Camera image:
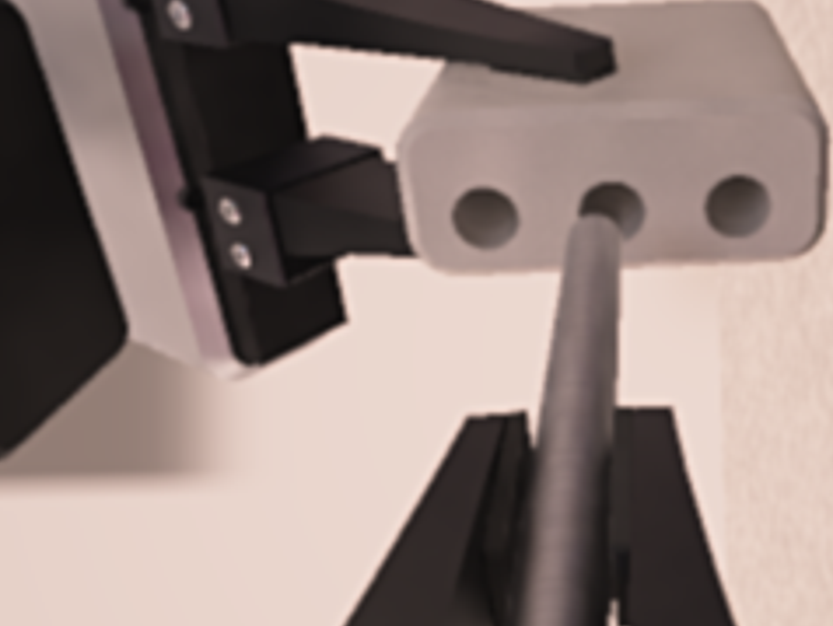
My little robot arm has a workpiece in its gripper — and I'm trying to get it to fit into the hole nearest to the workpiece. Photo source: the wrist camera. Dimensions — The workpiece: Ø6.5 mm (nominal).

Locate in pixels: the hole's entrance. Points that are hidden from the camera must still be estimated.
[611, 213]
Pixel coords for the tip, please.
[594, 241]
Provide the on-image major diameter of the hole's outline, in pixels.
67 px
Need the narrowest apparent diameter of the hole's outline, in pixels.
63 px
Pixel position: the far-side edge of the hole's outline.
[609, 244]
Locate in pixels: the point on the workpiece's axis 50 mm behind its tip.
[571, 479]
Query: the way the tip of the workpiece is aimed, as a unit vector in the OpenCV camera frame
[-0.03, -0.45, 0.89]
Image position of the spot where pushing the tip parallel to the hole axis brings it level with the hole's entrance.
[597, 206]
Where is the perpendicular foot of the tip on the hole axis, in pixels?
[609, 248]
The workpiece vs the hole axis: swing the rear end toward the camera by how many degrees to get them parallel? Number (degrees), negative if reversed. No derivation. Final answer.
-3
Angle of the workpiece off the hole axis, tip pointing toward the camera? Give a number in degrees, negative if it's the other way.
-3
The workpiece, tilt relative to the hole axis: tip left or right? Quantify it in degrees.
0°
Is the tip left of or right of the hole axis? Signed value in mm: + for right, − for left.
-1.8
